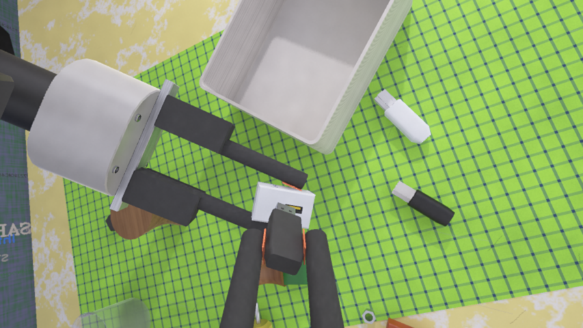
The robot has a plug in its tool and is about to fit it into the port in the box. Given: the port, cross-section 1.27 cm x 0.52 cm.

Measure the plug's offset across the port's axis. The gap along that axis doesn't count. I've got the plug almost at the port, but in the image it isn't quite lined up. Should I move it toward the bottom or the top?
bottom

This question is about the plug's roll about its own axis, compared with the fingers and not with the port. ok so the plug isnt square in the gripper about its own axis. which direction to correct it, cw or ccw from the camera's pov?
ccw

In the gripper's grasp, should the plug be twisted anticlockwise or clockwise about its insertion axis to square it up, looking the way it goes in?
Anticlockwise

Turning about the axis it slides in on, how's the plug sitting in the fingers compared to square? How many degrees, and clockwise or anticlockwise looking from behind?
22 degrees clockwise

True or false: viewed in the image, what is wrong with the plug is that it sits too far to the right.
False

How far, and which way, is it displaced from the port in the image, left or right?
7.3 mm left

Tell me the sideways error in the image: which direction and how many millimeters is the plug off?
Left, 7.3 mm

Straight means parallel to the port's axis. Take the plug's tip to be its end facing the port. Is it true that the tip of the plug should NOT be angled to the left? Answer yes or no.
no

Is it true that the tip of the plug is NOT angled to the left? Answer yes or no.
yes

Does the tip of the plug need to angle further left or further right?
Further left

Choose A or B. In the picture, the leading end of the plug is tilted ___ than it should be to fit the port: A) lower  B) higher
B

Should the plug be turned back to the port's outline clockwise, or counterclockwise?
counterclockwise

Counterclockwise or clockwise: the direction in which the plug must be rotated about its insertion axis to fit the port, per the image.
counterclockwise

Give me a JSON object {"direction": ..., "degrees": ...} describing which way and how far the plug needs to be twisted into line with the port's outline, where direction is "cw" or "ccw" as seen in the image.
{"direction": "ccw", "degrees": 9}
